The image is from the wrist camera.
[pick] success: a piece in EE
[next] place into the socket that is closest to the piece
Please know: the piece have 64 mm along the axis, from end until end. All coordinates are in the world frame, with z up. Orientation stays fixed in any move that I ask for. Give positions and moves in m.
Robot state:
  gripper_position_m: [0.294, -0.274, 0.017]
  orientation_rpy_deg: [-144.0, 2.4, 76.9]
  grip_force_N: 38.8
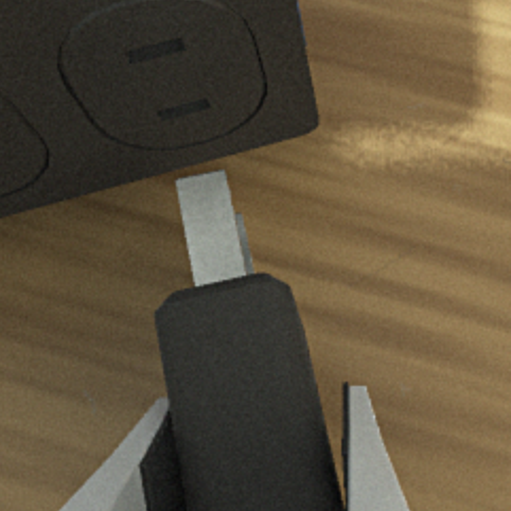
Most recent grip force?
38.8 N
